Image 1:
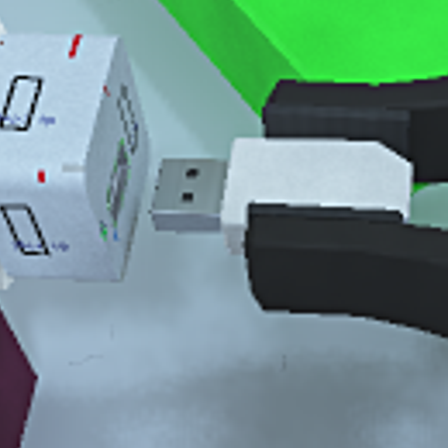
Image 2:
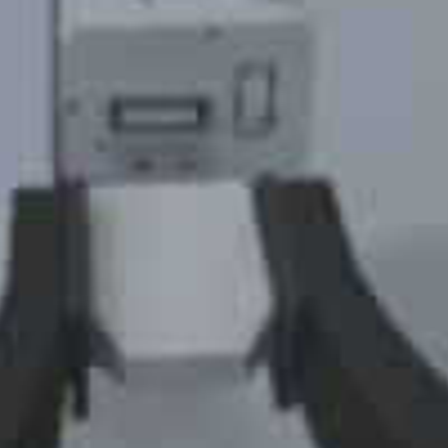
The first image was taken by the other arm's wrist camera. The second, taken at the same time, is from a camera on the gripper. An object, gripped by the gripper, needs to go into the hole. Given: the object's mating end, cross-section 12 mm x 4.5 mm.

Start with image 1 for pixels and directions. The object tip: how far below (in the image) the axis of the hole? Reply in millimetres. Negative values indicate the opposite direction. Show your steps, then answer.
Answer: Tip at [158, 194], hole at [118, 183]
Gap along the axis ≈ 6.3 mm
Pushed straight in, it lands at [120, 192]
Its miss has a component of 9.1 px down in the image
Scale that way ≈ 6.39 px/mm
Offset = 9.1 / 6.39 = 1.4 mm
=> 1.4
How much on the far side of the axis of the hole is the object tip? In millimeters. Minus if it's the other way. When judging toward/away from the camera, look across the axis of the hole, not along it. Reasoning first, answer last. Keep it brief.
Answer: Image 1: tip at [158, 194], hole at [118, 183]
Image 2: tip at [161, 155], hole at [159, 116]
Let g be the gap along the axis, d the offset away from image 1's camera, and s the offset downward in image 1
s ≈ 1.4 mm
In image 1 it looks 6.5 mm out along the axis: 0.96 g + 0.28 d = 6.5
In image 2 it looks -0.3 mm across the axis (right is positive): 0.61 d - 0.8 s = -0.3
Solving: g = 6.4 mm, d = 1.3 mm
=> 1.3
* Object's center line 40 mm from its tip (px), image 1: [400, 200]
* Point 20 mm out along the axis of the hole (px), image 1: [239, 188]
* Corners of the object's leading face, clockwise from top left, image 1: [161, 157], [167, 177], [155, 232], [149, 212]
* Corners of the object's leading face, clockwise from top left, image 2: [112, 142], [210, 139], [209, 167], [112, 170]
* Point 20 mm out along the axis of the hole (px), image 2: [169, 206]
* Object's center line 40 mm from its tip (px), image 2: [185, 362]
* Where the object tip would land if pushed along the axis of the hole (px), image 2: [158, 128]
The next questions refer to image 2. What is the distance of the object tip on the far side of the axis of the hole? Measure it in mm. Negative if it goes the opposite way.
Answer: 2.0
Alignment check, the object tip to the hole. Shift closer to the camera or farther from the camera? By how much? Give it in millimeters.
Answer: Closer, 2.0 mm
